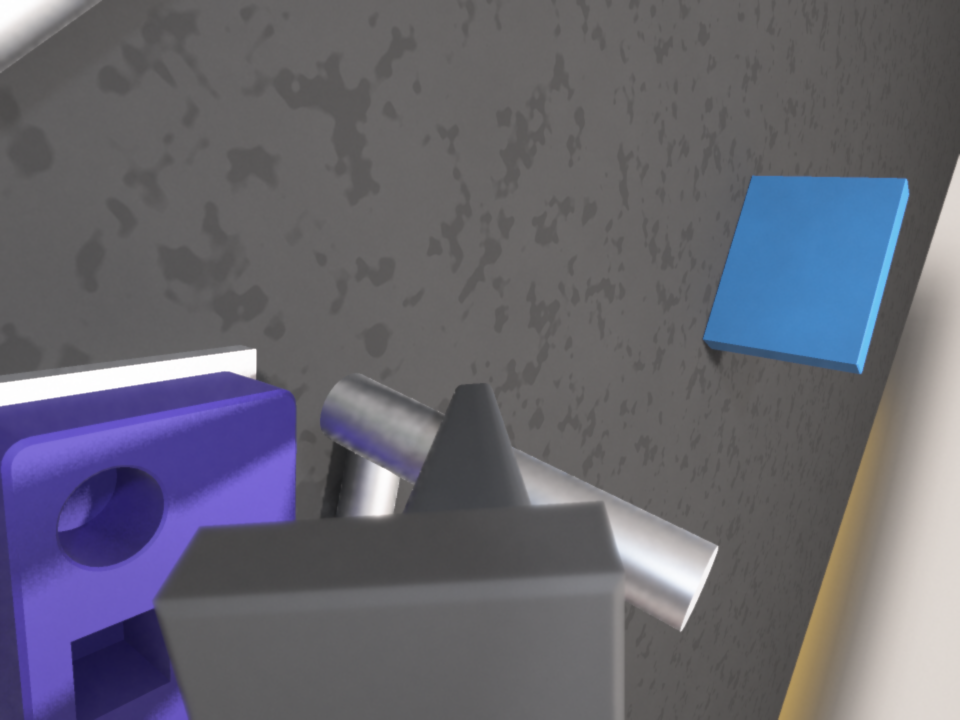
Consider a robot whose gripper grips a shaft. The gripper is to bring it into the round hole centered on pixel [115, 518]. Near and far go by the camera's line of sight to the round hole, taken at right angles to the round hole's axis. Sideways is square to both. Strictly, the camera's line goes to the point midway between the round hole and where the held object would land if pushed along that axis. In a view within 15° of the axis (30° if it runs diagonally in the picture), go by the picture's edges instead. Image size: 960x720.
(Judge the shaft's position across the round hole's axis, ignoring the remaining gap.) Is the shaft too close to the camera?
No.
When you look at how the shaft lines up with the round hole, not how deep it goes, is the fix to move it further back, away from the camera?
No
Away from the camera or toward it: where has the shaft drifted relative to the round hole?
Away from it
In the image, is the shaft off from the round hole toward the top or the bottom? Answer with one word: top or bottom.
top
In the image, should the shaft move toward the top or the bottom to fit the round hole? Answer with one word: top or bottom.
bottom
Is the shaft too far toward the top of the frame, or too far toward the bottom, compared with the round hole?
Too far toward the top
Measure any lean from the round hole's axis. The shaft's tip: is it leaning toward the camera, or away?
toward
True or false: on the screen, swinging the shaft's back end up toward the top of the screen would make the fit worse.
False
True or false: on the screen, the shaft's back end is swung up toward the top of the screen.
False
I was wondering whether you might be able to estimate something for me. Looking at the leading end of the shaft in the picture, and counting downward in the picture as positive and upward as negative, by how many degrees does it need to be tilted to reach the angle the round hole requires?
+5°
